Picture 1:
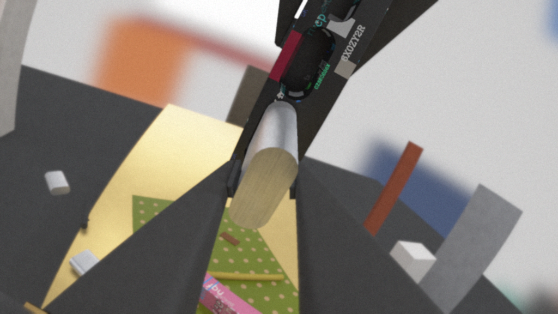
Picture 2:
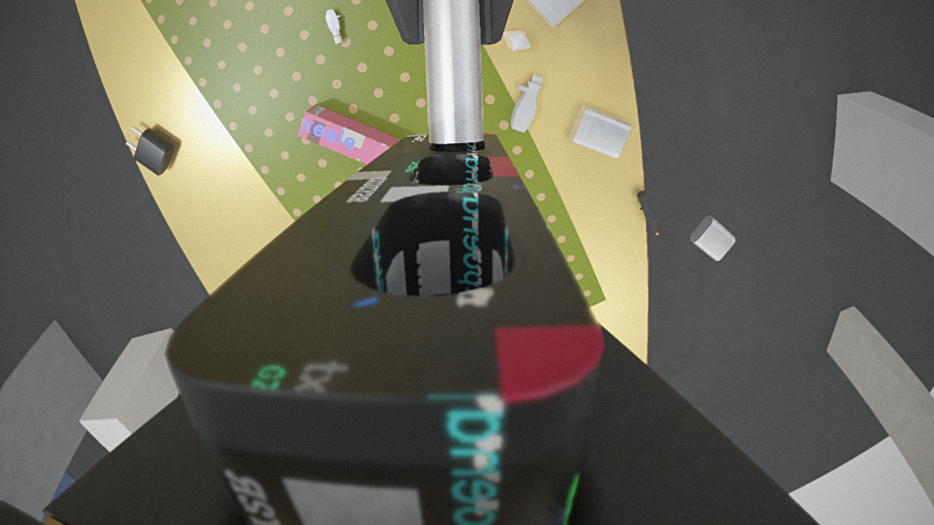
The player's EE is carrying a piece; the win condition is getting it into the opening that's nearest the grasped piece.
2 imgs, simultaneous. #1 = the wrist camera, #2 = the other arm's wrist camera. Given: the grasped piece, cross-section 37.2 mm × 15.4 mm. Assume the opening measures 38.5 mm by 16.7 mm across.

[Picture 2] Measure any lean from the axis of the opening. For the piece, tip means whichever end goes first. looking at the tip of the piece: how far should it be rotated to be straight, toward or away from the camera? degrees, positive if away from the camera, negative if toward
+3°

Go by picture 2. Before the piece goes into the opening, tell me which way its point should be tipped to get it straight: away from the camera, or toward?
Away

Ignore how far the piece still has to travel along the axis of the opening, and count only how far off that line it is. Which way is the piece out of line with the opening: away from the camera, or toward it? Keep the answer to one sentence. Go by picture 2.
It is out of line toward the camera.
